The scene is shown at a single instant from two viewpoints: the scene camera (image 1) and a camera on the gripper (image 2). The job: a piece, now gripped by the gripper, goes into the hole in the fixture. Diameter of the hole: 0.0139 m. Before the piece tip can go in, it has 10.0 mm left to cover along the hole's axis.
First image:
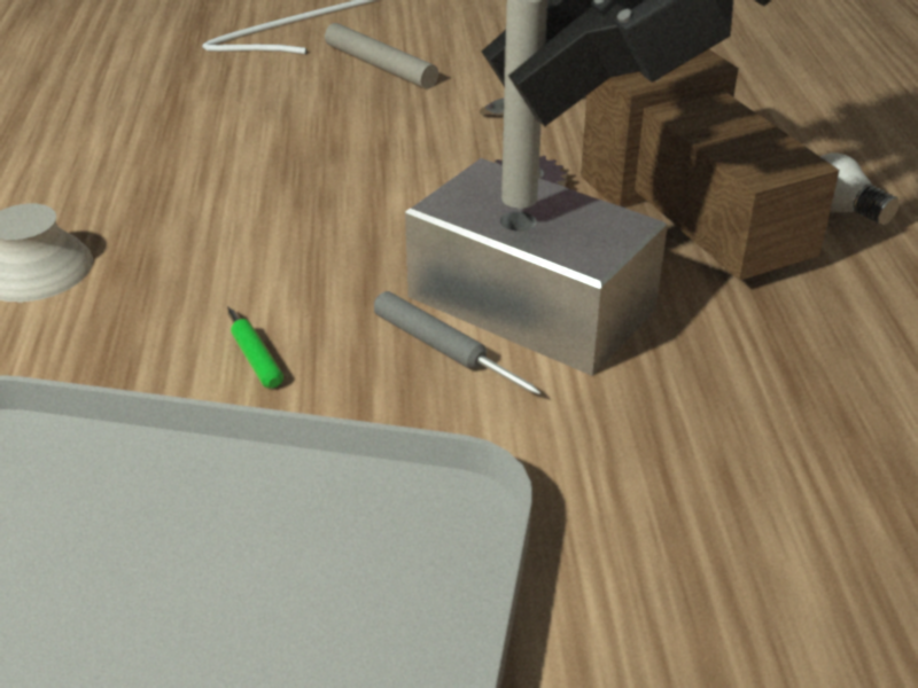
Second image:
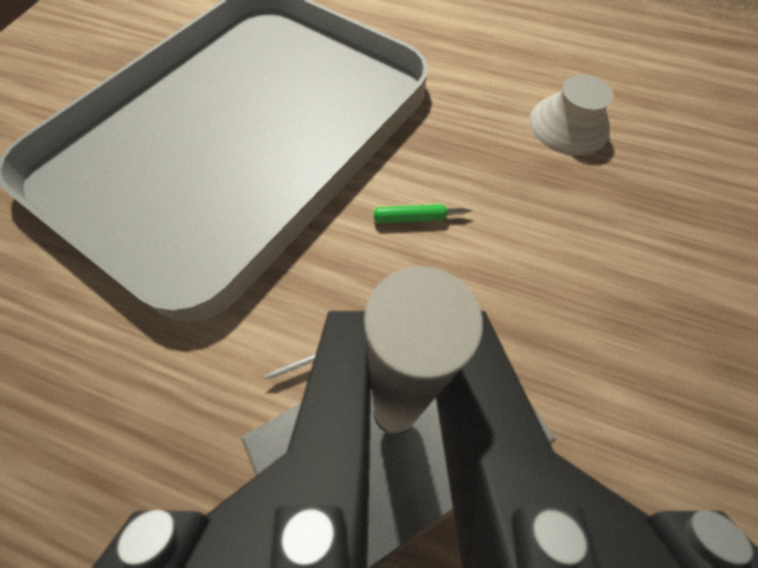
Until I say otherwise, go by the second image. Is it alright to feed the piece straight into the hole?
Yes. It's lined up and straight, so slide it straight in.
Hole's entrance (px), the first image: (518, 221)
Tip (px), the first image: (519, 198)
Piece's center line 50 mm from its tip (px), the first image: (524, 74)
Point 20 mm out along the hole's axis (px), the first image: (519, 175)
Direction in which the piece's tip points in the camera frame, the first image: [0.00, 0.78, 0.63]
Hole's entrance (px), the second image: (394, 411)
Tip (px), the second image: (396, 408)
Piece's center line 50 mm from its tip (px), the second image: (406, 372)
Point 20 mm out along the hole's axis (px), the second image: (397, 402)
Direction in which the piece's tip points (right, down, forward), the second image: [0.00, 0.42, 0.91]
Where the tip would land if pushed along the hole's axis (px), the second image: (394, 412)
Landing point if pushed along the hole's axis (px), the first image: (518, 221)
